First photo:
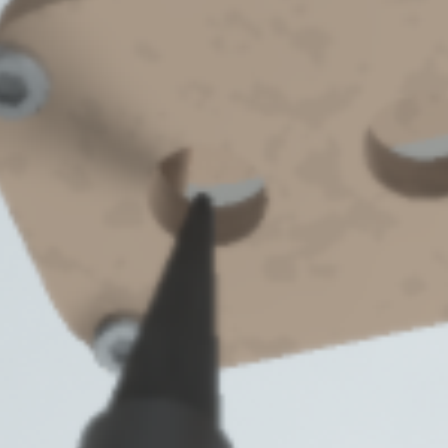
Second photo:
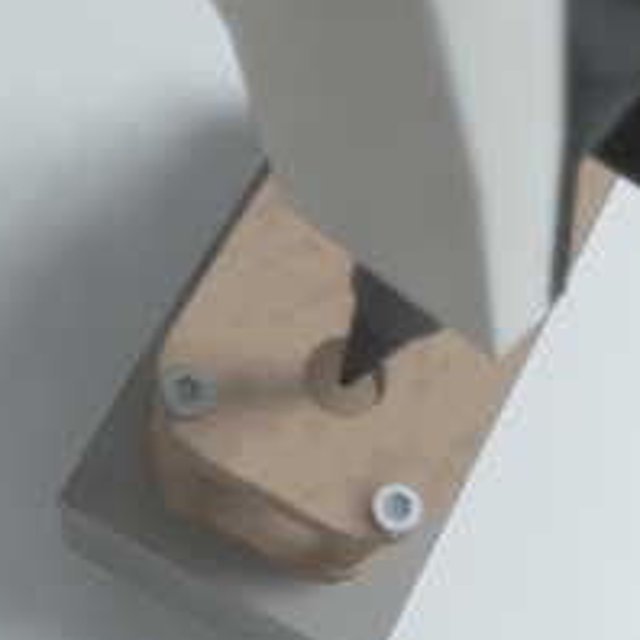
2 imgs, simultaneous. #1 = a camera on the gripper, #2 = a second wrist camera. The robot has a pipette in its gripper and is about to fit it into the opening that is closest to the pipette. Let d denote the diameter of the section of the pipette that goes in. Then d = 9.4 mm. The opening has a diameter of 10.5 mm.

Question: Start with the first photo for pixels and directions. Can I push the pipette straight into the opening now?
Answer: Yes. It's lined up and straight, so push it straight in.
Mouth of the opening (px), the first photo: [207, 197]
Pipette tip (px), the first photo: [202, 202]
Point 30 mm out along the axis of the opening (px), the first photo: [166, 424]
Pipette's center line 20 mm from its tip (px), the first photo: [176, 345]
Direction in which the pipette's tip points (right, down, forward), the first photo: [0.05, -0.62, 0.78]
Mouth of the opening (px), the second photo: [345, 377]
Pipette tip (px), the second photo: [345, 380]
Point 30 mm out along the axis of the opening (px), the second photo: [399, 292]
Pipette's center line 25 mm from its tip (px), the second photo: [389, 312]
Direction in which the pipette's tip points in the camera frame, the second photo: [-0.31, 0.23, 0.92]
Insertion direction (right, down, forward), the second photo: [-0.31, 0.23, 0.92]
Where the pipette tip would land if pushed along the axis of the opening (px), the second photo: [345, 381]
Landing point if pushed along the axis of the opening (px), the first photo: [203, 201]
